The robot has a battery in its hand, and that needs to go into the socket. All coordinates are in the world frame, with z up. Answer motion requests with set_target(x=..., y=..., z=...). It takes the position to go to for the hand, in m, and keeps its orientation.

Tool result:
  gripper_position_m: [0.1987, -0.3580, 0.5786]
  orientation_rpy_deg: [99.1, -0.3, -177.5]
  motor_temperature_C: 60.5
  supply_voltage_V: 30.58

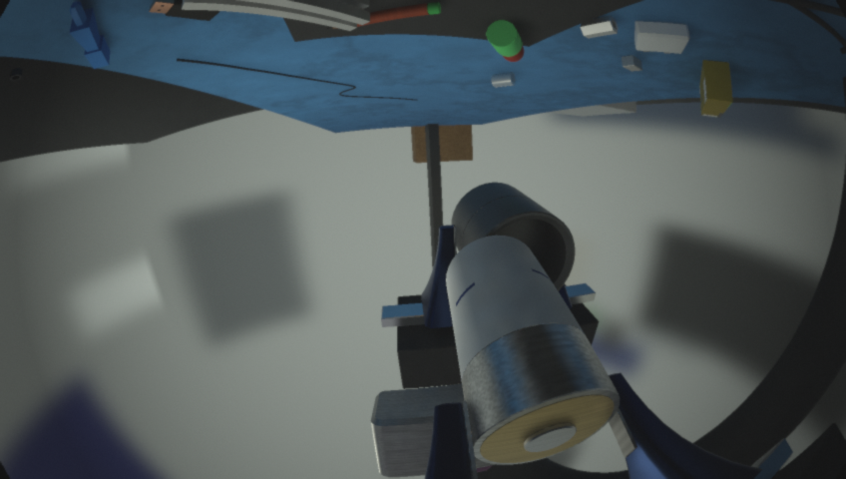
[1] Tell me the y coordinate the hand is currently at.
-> -0.3580
